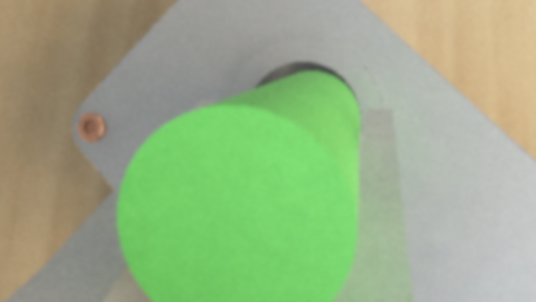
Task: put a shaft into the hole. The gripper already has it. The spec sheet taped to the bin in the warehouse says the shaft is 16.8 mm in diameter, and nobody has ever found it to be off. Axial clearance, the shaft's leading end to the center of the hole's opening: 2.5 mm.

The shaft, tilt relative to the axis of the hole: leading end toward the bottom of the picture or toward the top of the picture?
Up
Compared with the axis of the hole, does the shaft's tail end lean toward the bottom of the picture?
Yes
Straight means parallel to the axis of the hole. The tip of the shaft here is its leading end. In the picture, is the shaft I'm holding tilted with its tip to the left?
Yes
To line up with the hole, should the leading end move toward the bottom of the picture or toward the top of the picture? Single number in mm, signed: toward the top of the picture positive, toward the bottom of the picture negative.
0
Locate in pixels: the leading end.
(312, 118)
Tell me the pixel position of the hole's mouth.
(302, 119)
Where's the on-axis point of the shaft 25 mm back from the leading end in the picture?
(301, 133)
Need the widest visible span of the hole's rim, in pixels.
116
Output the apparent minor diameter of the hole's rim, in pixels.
114
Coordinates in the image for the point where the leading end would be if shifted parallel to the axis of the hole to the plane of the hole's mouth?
(314, 119)
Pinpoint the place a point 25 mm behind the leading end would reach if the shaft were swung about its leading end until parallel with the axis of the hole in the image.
(282, 108)
